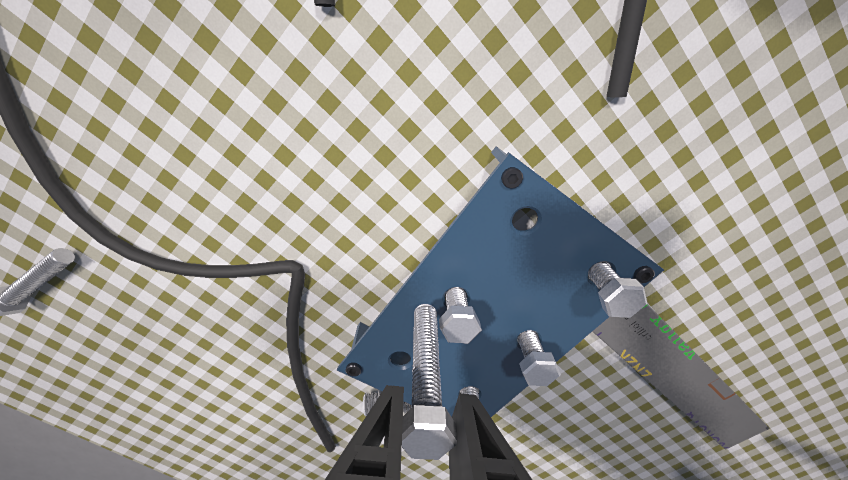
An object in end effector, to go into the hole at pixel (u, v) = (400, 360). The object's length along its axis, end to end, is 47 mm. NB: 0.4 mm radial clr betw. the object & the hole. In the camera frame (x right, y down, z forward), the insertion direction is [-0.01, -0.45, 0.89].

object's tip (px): (425, 312)
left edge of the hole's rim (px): (390, 360)
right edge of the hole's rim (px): (410, 361)
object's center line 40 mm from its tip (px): (426, 416)
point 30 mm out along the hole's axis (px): (395, 427)
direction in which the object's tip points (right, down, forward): [-0.01, -0.45, 0.89]
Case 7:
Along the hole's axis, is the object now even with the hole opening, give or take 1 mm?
no
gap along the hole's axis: 11.1 mm
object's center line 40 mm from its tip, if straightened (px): (426, 416)
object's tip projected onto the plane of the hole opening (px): (425, 293)
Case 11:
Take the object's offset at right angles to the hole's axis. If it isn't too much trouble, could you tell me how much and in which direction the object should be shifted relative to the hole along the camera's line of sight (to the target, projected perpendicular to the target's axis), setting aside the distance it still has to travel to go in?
35.1 mm away from the camera
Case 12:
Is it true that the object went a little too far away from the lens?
No
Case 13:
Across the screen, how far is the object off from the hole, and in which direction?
8.9 mm to the right
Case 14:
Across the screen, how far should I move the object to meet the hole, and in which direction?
8.9 mm to the left
